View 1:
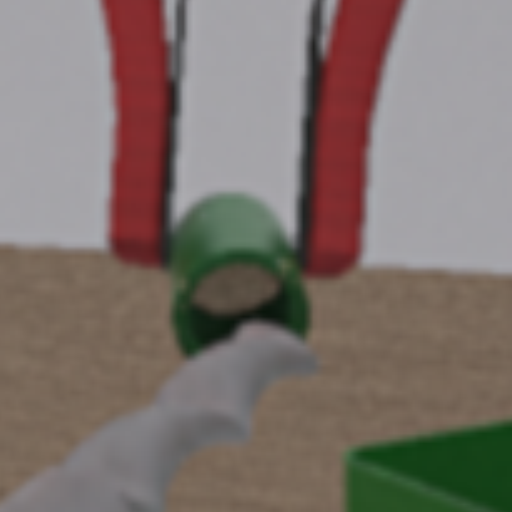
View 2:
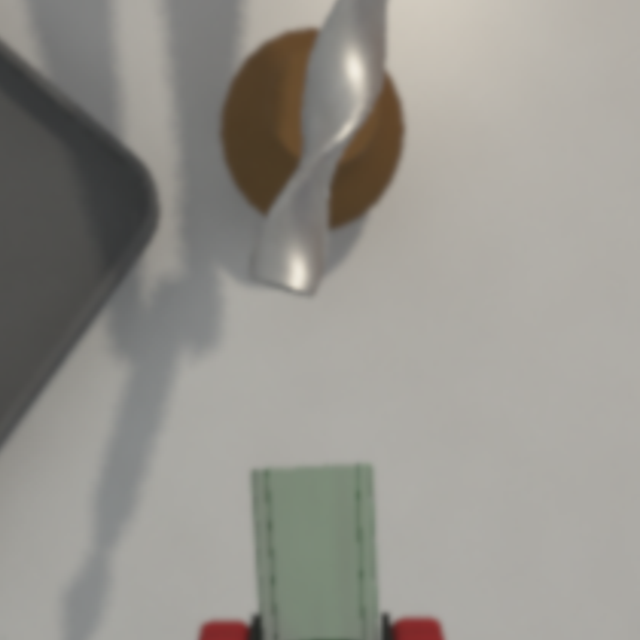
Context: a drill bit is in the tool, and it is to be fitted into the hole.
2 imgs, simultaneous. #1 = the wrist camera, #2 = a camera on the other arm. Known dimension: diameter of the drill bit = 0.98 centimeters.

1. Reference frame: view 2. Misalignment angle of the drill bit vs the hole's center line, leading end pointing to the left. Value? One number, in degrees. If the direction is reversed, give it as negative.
21
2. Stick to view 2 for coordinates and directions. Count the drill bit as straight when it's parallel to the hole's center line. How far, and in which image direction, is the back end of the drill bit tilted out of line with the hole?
21° to the right
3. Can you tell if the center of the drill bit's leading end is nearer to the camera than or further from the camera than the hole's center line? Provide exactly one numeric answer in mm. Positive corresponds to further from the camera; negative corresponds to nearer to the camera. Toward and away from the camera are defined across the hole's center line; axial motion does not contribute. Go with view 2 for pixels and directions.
-2.3
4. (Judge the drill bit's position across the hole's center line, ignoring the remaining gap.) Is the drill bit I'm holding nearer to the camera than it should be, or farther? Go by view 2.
It's nearer than it should be.
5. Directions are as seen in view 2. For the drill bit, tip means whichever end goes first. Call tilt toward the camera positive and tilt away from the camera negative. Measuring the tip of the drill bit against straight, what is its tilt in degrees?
+2°
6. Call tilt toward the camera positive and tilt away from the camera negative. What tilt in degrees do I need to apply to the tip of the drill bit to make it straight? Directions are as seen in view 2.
-2°
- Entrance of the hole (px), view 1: x=241, y=317
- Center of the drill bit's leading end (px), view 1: x=279, y=349
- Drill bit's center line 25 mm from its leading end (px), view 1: x=202, y=415
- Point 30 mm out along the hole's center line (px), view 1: x=253, y=387
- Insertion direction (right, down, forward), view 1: [0.04, -0.29, 0.96]
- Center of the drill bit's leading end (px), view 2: x=280, y=287
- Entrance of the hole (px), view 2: x=311, y=466
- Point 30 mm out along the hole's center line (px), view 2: x=300, y=234
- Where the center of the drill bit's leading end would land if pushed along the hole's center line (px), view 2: x=289, y=467
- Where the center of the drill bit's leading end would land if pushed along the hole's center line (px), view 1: x=267, y=299
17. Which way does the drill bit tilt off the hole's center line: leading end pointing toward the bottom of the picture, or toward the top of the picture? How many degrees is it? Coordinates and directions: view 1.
1° up
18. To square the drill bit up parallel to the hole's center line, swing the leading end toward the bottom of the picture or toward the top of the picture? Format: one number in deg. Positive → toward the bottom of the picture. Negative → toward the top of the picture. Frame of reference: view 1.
1
